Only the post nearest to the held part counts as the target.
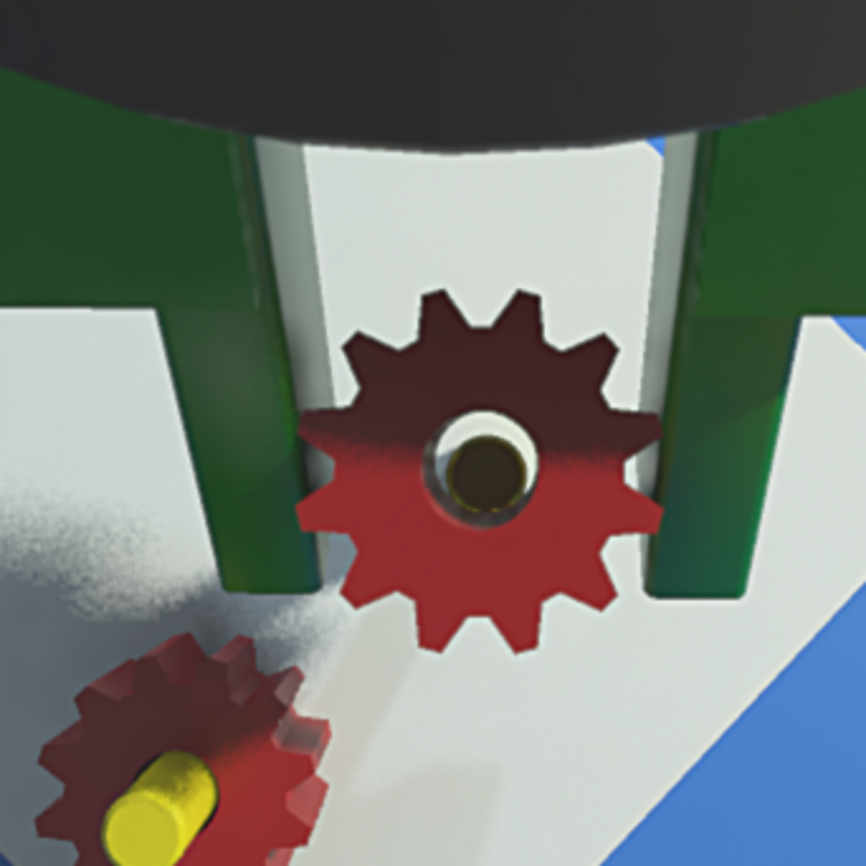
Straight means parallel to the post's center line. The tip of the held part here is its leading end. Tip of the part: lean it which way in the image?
Left
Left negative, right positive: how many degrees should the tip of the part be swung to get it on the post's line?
-2°
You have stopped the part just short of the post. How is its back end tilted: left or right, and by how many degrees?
Left, 2°
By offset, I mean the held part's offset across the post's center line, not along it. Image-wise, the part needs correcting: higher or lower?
Lower
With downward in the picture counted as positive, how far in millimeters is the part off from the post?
-1 mm
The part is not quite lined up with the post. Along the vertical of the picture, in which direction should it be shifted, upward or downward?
Downward
